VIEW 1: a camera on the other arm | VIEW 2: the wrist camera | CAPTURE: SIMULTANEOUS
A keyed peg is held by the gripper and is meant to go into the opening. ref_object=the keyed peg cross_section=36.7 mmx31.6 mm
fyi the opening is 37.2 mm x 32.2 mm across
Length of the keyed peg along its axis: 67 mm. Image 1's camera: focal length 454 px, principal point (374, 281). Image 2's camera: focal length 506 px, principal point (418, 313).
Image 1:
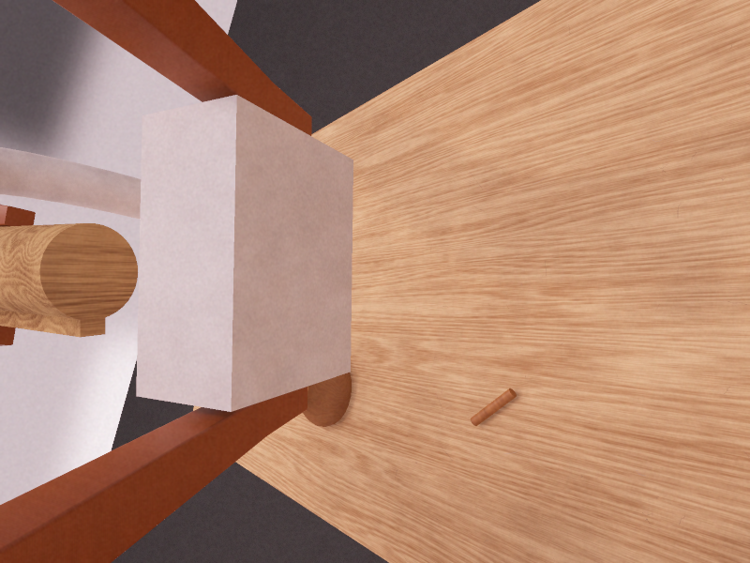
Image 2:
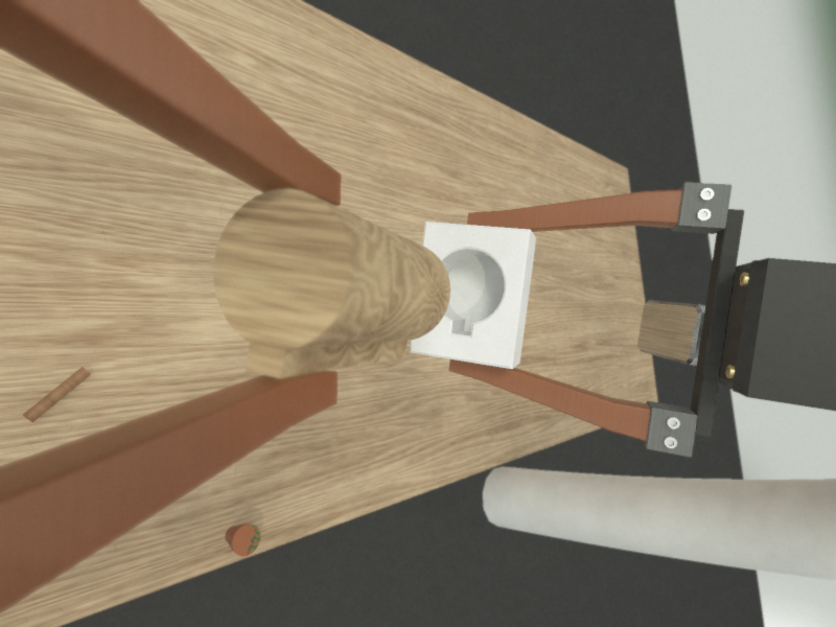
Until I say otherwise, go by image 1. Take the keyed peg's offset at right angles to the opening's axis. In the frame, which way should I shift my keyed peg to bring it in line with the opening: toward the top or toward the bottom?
top

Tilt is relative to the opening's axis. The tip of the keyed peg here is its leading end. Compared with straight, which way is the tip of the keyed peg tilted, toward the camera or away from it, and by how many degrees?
Toward the camera, 2°

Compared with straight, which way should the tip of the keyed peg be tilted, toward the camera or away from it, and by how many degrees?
Away from the camera, 2°

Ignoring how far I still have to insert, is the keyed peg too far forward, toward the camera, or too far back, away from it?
It's too far back.
